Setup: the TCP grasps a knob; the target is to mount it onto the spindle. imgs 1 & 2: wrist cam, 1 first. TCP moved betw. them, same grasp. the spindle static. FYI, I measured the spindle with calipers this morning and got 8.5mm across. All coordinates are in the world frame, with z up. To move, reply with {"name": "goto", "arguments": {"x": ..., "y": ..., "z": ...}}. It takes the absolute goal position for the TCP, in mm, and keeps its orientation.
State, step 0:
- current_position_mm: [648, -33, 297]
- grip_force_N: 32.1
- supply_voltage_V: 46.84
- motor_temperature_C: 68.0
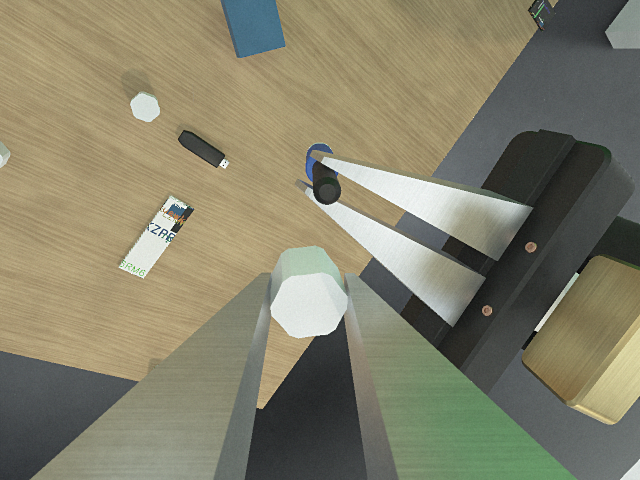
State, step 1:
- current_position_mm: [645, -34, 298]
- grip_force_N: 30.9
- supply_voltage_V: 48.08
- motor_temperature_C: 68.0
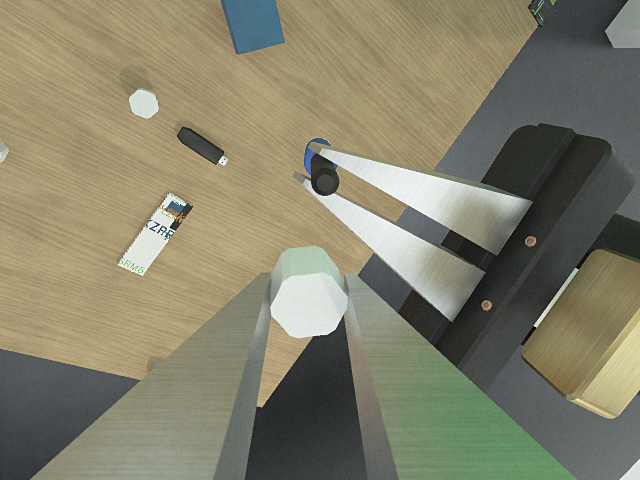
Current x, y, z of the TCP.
[645, -34, 298]
